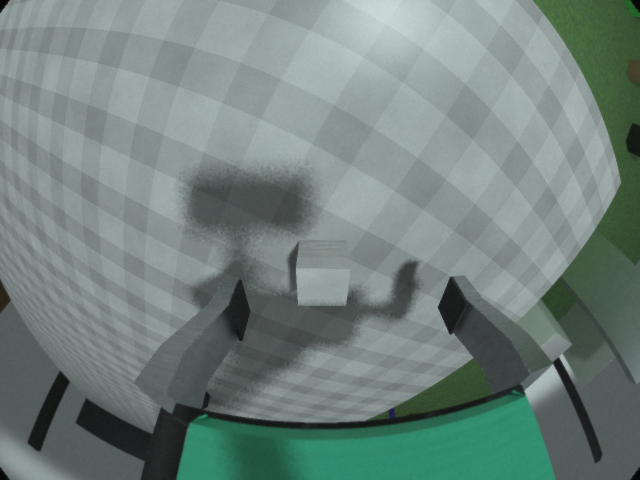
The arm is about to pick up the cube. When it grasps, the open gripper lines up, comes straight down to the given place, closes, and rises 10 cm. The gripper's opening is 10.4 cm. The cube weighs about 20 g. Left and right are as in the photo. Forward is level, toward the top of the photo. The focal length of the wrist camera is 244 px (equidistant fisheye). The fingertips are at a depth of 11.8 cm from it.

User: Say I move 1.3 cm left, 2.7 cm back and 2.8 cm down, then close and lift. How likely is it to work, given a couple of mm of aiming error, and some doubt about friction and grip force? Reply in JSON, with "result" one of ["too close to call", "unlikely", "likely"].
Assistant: {"result": "too close to call"}
